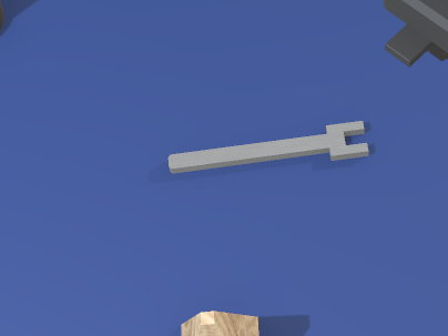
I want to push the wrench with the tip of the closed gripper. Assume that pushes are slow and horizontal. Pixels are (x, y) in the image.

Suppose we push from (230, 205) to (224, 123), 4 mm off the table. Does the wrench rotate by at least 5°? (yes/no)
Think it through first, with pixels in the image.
In the image, it goes mostly up.
The center of mass is at (277, 149).
The push's line passes left of the center of mass.
Pushing up, left of the center of mass, turns it clockwise.
Answer: yes
